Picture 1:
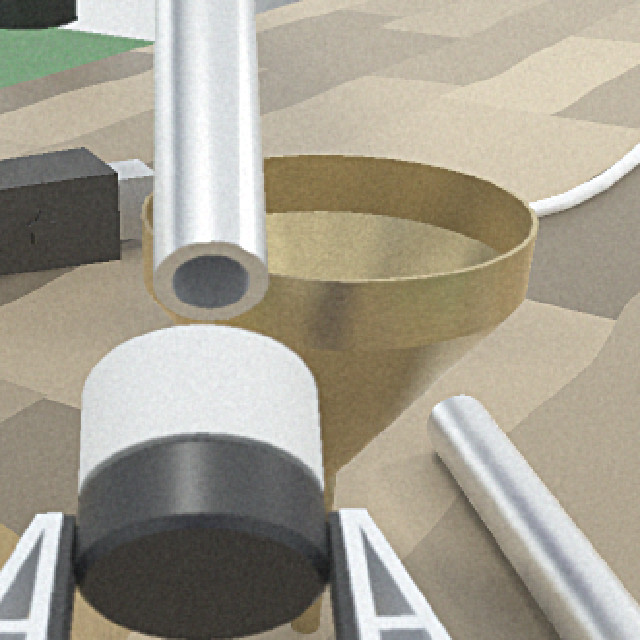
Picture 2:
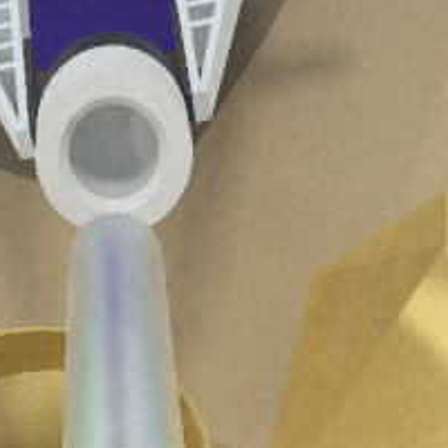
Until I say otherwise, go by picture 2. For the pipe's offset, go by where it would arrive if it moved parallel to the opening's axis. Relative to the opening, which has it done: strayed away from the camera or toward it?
away
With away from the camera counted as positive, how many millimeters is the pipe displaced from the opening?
7.5 mm
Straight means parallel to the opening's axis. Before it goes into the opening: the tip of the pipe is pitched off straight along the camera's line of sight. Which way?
Away from the lens
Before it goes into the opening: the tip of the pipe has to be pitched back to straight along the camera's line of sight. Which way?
Toward the lens
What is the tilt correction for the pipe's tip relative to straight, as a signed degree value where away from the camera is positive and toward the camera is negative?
-2°
